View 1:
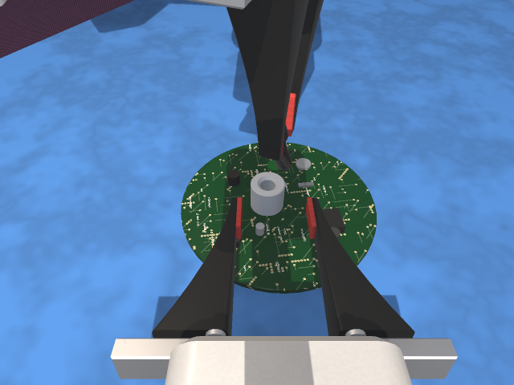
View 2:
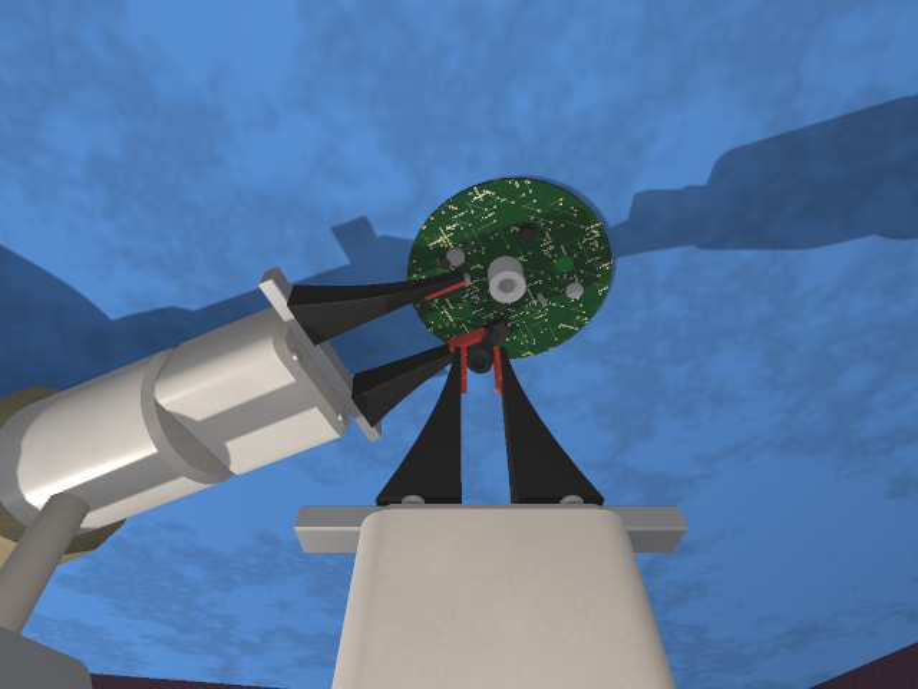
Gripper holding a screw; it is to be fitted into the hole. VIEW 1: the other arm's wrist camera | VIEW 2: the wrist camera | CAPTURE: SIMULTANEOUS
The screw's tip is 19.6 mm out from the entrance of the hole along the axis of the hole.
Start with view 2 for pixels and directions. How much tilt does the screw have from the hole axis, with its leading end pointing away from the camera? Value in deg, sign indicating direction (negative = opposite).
+13.0
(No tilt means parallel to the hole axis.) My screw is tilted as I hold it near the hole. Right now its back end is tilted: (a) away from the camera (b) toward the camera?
b
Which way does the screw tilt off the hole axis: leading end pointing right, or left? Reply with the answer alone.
right
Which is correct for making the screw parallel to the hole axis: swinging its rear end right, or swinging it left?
right
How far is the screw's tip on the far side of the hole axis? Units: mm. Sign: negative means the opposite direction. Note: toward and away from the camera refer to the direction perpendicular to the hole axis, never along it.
+7.1
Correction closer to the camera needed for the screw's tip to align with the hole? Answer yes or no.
yes
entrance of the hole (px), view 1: (267, 183)
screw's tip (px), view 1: (284, 164)
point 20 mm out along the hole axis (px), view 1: (269, 147)
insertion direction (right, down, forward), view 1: [-0.01, 0.68, 0.73]
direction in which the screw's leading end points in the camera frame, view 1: [0.24, 0.50, 0.83]
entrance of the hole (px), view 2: (507, 288)
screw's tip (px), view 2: (492, 333)
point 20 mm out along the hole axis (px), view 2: (512, 316)
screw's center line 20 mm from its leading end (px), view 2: (480, 358)
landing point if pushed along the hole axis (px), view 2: (489, 305)
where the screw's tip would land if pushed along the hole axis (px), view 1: (281, 199)
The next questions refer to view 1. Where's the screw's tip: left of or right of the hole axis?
right
